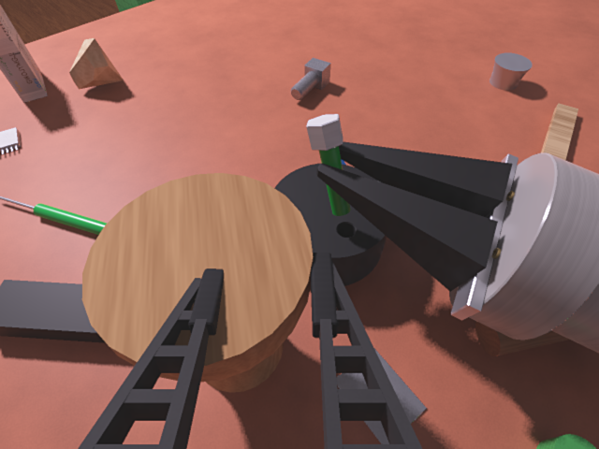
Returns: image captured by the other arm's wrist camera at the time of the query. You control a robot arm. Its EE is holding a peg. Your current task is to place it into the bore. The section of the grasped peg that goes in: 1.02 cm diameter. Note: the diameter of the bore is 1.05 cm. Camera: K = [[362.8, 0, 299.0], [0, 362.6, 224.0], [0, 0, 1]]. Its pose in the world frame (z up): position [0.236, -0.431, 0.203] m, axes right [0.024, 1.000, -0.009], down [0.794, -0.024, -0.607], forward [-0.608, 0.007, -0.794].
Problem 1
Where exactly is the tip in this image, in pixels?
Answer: (341, 211)
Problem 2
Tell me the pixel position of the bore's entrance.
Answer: (346, 229)
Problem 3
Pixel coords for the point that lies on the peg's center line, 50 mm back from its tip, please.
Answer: (323, 123)
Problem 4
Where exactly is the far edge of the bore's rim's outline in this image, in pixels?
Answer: (347, 222)
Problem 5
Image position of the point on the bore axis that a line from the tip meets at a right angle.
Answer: (348, 215)
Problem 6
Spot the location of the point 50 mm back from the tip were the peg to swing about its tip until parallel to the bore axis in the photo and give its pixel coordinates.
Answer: (350, 139)
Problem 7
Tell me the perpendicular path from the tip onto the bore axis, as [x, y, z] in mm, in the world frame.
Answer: [3.5, 3.5, 0.0]
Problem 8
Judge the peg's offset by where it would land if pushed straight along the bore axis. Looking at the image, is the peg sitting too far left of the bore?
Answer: Yes
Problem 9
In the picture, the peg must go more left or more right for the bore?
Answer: More right
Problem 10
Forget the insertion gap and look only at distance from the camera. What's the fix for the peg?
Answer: Move it toward the camera.
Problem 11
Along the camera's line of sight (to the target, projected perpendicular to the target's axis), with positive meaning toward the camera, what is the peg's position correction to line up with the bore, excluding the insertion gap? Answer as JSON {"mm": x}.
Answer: {"mm": 2.7}
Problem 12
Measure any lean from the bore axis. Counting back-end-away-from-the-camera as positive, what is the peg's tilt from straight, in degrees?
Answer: 20 degrees
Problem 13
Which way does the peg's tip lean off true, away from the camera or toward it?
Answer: Toward
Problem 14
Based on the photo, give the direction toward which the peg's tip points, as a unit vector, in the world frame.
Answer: [0.37, 0.22, -0.90]
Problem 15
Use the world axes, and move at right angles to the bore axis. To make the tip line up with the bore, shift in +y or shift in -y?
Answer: +y
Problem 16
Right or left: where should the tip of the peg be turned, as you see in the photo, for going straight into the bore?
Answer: left
